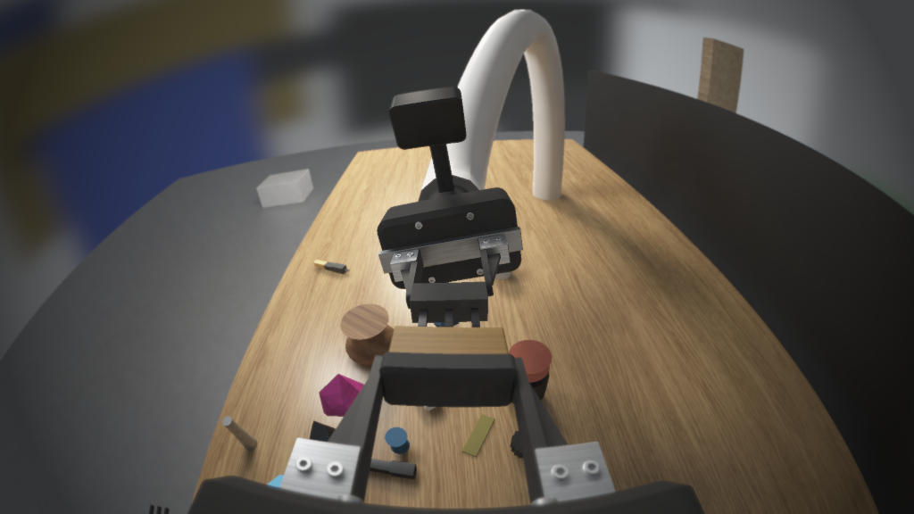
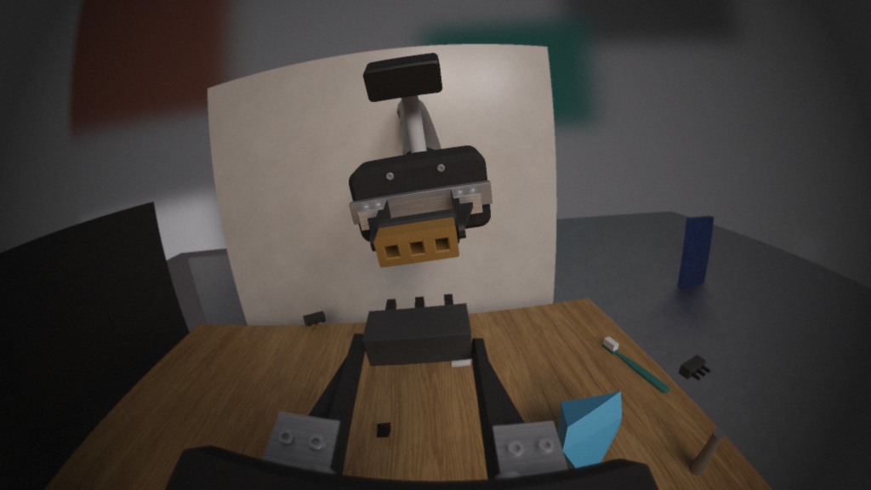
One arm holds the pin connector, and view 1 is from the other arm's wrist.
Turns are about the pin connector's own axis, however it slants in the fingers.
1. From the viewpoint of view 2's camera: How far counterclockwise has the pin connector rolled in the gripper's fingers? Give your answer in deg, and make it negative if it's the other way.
9
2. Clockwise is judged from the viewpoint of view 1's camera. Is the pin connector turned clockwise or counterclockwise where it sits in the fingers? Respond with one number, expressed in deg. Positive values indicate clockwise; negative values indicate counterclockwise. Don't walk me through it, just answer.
9
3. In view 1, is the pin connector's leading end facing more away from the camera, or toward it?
Toward
